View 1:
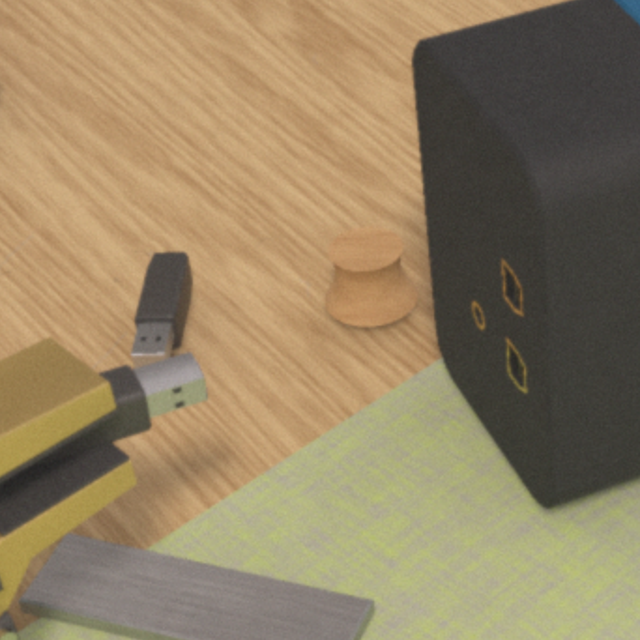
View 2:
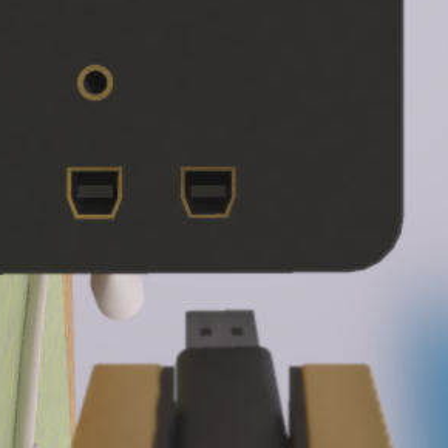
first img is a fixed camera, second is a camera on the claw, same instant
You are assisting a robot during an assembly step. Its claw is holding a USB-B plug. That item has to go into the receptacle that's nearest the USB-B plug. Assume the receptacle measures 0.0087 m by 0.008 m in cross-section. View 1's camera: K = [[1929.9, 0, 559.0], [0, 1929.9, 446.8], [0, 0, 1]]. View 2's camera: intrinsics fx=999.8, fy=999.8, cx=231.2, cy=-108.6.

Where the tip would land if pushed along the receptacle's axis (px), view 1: (509, 281)
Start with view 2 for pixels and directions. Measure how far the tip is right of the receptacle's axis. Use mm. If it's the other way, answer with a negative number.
1.2
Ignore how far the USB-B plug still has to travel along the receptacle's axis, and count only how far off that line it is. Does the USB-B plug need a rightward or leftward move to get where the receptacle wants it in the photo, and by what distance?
Leftward, 1.2 mm
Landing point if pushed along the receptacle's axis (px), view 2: (214, 184)
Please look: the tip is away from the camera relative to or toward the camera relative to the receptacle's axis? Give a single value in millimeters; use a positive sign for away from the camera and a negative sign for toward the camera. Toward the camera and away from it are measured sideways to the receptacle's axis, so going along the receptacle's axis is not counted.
-1.3
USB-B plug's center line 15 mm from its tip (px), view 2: (225, 409)
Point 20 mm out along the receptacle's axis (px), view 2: (208, 227)
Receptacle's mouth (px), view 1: (512, 290)
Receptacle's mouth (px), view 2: (208, 192)
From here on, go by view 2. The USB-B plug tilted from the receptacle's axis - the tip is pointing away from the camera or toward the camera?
Toward
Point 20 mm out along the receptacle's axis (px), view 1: (421, 318)
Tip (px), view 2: (219, 340)
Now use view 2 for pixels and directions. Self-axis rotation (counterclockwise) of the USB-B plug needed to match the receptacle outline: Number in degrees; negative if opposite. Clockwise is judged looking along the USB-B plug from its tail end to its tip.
-0.2
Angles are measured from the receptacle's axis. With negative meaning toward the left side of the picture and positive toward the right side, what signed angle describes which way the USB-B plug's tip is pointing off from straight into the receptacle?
-1.6°
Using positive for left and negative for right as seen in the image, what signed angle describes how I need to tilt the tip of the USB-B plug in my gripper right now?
-1.6°
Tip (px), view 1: (200, 377)
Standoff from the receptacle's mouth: 65.7 mm
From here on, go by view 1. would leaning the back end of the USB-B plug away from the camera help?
yes
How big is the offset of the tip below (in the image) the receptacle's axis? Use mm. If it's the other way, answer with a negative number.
-1.8
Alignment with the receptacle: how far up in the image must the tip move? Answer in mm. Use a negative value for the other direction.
-1.8
